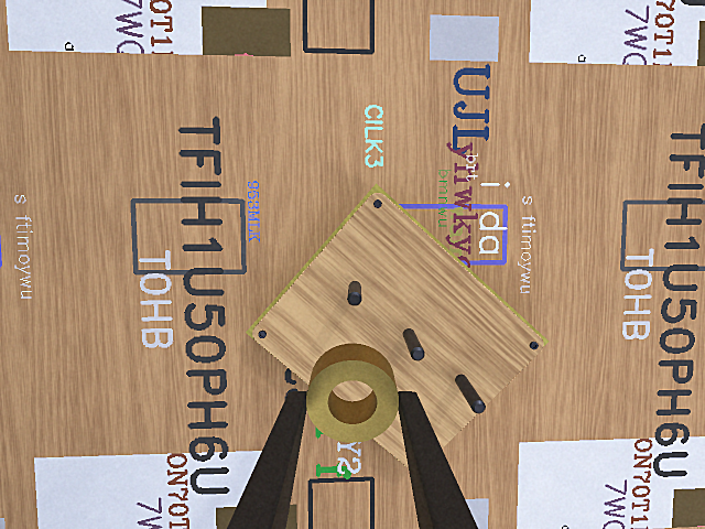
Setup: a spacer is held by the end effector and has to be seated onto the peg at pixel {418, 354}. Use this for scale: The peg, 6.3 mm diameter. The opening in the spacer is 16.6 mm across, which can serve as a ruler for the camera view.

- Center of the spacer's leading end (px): (352, 381)
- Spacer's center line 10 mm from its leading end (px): (352, 397)
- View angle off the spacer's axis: 32 deg
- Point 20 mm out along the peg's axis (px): (427, 375)
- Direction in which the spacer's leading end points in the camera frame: [0.00, -0.22, 0.98]
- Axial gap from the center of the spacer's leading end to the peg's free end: 23 mm
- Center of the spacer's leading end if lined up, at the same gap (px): (429, 379)
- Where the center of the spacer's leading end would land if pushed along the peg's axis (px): (353, 356)
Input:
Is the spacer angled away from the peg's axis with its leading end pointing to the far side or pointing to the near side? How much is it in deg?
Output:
5 deg to the near side
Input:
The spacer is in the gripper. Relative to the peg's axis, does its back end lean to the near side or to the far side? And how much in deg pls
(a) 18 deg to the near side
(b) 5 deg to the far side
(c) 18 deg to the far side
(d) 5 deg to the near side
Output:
b
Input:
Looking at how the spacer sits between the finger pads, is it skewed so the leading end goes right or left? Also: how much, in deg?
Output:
0 deg
